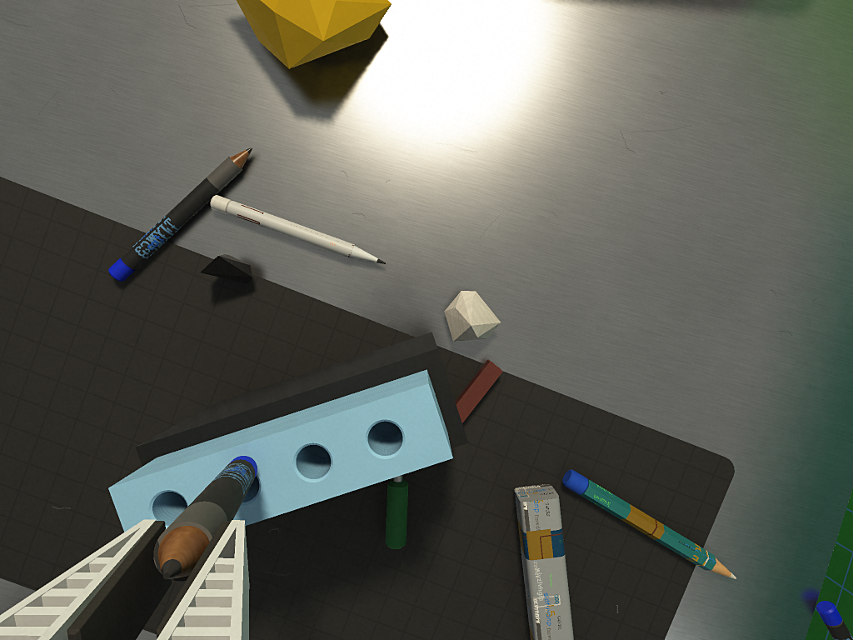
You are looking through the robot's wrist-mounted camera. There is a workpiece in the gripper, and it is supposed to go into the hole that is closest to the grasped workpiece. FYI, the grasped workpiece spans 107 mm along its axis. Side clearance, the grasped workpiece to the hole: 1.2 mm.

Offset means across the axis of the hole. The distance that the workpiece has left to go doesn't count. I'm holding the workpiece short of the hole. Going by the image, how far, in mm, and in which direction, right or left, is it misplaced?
1.2 mm, right

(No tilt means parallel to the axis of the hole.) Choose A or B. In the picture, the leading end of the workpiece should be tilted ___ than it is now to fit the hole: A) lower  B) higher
B

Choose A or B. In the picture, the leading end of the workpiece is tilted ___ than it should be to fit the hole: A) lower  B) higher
A

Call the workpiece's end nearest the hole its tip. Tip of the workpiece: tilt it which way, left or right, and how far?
12.3° to the right

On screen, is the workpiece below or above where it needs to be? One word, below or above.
above

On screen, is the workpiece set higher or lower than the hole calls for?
higher

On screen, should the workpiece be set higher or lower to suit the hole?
lower
